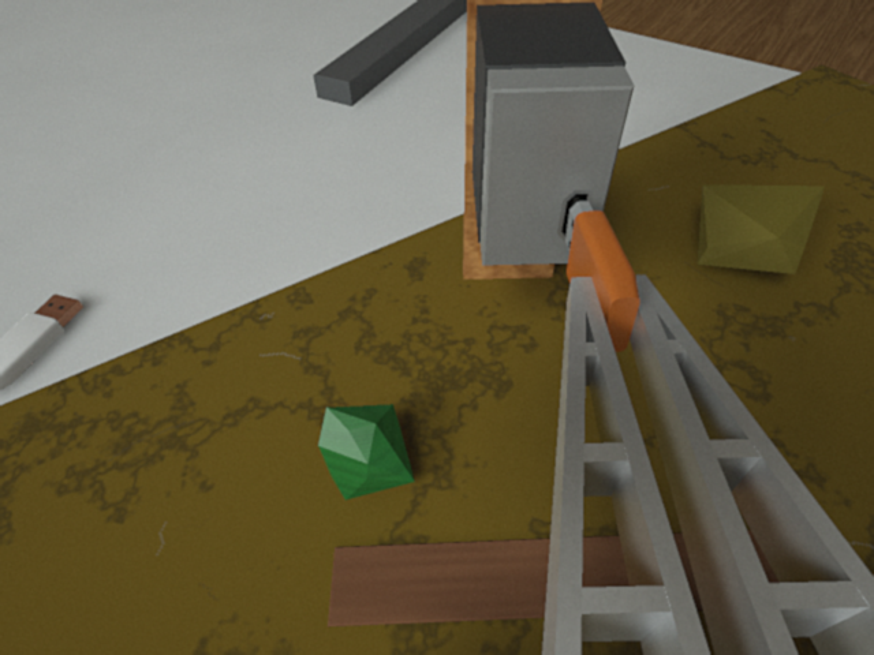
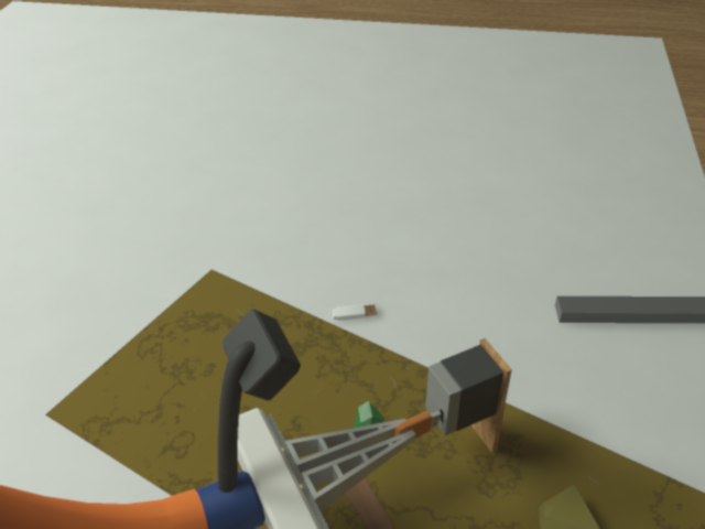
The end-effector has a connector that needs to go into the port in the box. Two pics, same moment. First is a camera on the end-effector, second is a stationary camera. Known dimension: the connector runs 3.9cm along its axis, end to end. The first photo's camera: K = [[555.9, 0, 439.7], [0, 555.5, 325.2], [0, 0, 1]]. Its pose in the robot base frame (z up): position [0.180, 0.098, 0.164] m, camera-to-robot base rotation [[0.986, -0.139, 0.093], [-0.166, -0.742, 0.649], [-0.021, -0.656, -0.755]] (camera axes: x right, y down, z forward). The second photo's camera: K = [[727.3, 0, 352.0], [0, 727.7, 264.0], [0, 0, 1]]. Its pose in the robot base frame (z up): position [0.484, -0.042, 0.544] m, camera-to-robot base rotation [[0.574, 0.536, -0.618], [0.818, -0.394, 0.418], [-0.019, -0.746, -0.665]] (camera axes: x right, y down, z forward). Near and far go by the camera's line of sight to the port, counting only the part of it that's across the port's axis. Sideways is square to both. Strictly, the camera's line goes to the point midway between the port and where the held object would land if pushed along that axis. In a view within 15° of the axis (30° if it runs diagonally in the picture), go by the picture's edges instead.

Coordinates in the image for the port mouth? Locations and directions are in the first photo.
(573, 216)

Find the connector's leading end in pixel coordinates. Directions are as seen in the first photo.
(575, 224)

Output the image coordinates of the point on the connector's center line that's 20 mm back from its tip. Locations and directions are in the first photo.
(596, 271)

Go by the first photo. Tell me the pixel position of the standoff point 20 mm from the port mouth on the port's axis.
(587, 268)

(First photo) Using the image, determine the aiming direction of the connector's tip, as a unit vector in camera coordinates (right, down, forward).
[-0.07, -0.69, 0.72]

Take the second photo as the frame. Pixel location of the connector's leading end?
(438, 417)

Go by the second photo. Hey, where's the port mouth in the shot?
(441, 415)

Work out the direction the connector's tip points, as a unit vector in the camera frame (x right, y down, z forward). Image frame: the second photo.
[0.87, -0.27, 0.41]

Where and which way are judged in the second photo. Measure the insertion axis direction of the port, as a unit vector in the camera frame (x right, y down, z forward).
[0.90, -0.31, 0.32]

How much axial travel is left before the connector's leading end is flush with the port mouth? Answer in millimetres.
3.2 mm

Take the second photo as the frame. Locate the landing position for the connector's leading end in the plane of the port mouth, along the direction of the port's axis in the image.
(441, 415)

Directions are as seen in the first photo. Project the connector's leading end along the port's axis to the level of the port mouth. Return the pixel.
(573, 216)

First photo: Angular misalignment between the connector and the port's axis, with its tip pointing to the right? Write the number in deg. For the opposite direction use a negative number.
-5

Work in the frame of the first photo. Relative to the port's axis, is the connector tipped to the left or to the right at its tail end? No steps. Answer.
Right

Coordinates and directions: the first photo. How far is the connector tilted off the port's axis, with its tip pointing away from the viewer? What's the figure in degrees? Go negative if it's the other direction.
4

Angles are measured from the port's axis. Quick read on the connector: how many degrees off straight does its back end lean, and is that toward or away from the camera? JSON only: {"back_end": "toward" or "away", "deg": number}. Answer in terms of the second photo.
{"back_end": "toward", "deg": 6}

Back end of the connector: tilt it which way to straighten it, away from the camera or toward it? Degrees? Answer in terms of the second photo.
Away from the camera, 6°
